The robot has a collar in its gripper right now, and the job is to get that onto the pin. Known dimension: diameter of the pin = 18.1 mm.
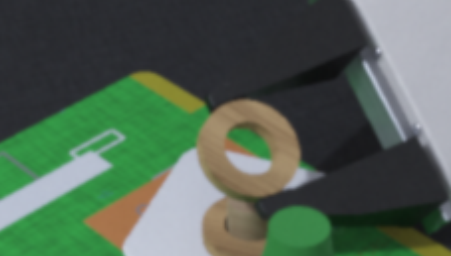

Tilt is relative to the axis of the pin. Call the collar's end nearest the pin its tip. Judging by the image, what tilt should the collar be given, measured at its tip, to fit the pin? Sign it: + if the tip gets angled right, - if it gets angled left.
19°
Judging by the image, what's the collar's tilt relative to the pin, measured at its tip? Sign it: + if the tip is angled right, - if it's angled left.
-19°
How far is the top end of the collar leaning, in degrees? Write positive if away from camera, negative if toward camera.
-30°
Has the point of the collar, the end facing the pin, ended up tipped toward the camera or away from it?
Away from it
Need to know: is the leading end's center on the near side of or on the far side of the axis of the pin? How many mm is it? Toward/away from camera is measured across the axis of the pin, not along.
0.2 mm to the far side
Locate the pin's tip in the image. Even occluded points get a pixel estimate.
[251, 198]
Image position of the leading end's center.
[245, 154]
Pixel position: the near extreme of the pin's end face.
[251, 213]
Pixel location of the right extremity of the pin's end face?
[274, 198]
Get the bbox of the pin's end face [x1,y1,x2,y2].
[227, 183, 274, 213]
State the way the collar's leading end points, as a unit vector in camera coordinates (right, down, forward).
[-0.28, 0.42, 0.86]
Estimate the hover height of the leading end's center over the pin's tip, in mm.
21.4
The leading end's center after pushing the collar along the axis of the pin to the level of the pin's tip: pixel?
[244, 197]
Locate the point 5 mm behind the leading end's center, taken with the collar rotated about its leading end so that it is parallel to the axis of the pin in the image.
[245, 143]
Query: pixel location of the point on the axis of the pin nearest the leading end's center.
[251, 154]
